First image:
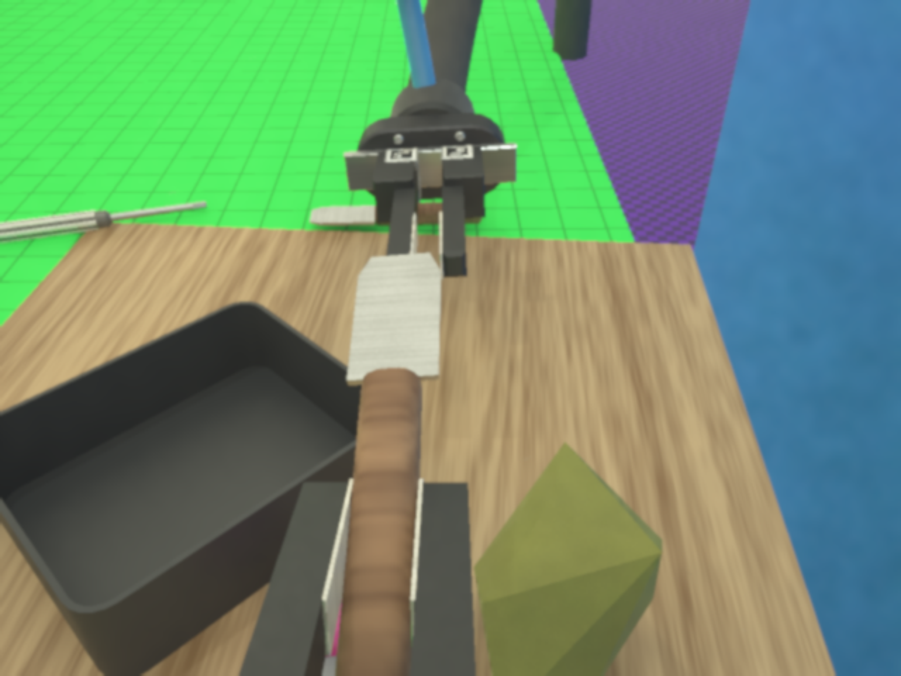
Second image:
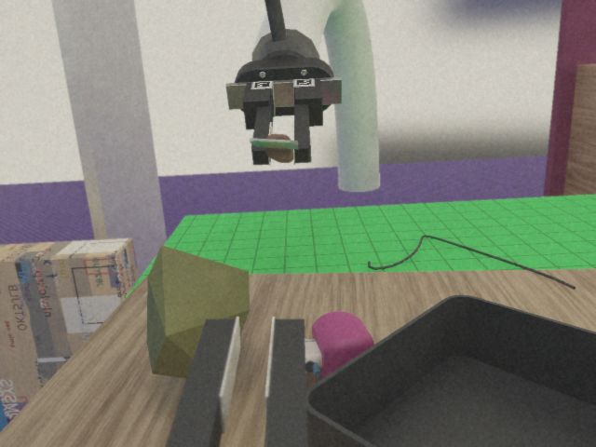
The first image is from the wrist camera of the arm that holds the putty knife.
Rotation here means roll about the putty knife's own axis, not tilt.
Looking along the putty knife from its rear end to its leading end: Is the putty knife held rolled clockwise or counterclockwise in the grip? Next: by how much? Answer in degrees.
6 deg counterclockwise
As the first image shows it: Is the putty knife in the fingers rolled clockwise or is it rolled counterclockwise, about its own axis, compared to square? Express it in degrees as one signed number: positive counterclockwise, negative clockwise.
6
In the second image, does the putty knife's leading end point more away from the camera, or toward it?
Toward
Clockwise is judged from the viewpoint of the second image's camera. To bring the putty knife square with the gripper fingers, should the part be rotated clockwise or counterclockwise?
Counterclockwise
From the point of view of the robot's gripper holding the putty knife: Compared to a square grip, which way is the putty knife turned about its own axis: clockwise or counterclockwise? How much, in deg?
6 deg counterclockwise
